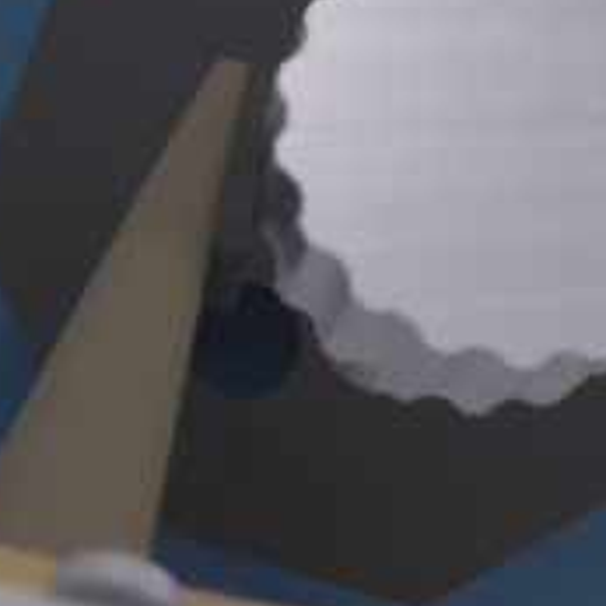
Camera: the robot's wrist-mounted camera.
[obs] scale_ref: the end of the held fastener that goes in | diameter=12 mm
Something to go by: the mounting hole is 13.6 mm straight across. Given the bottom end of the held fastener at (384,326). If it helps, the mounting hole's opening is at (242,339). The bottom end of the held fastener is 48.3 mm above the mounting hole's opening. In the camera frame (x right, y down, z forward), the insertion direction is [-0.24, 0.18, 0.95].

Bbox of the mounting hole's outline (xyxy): [183, 280, 300, 398]
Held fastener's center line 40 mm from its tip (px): (513,136)
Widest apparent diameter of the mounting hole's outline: 118 px
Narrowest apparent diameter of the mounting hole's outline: 116 px
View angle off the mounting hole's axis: 7 degrees
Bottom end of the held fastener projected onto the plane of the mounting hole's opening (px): (301,359)
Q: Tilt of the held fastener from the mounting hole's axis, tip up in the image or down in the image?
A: Down
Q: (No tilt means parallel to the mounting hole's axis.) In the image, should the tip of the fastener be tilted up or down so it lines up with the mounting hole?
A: up
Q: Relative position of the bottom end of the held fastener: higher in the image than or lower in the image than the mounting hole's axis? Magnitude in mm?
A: Lower, 2.1 mm
